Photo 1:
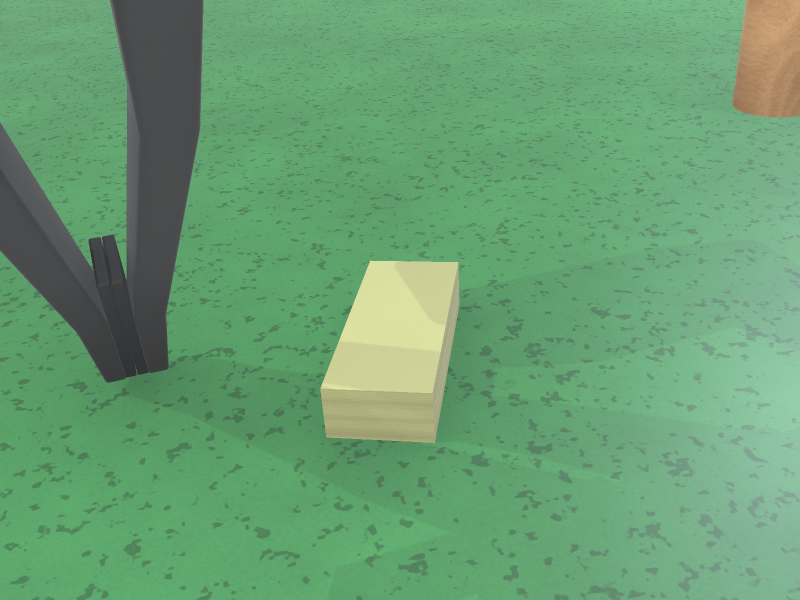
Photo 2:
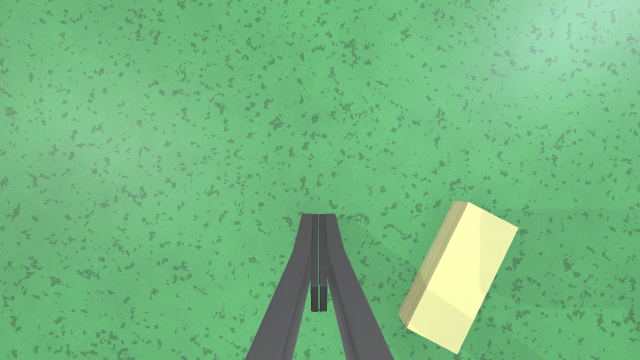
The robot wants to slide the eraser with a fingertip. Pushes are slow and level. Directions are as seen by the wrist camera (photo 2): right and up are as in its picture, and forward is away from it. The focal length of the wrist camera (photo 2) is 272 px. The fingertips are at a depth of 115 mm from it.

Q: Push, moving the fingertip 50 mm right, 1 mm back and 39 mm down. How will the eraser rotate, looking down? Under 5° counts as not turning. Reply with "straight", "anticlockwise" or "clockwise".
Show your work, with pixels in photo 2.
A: The push goes from (318, 225) to (437, 318).
In photo 2, it goes mostly right.
The center of mass is at (455, 272).
The push's line passes below the center of mass.
Pushing right, below the center of mass, turns it counterclockwise.
Answer: anticlockwise

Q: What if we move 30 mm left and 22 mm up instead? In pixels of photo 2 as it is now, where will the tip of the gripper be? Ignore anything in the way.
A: (246, 173)
